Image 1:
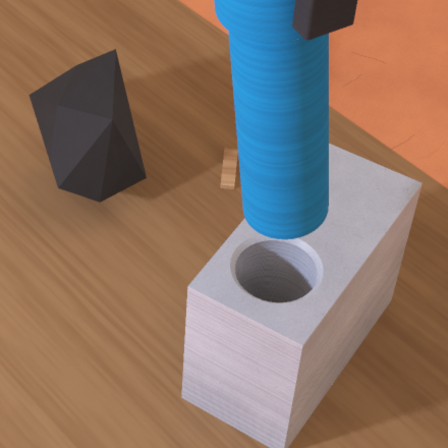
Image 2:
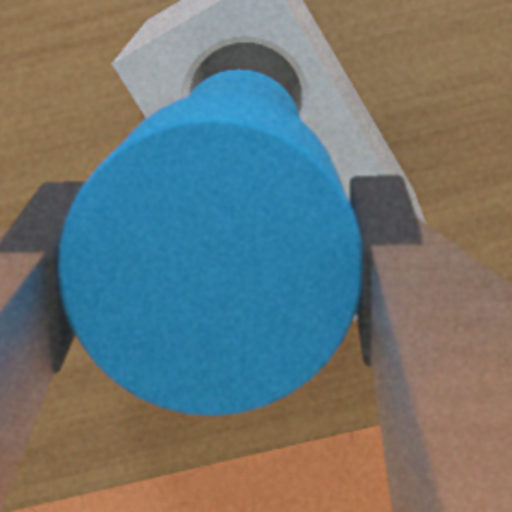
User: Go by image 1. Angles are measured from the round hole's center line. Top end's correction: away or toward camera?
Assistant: away

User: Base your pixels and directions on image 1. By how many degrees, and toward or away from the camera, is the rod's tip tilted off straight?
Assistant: 4 degrees, away from the camera.

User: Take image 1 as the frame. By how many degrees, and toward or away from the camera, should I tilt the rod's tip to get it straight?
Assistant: 4 degrees, toward the camera.

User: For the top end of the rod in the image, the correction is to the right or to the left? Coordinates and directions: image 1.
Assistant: right

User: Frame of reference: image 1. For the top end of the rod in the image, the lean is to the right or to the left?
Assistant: left

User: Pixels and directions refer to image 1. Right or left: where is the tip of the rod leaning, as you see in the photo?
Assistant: right
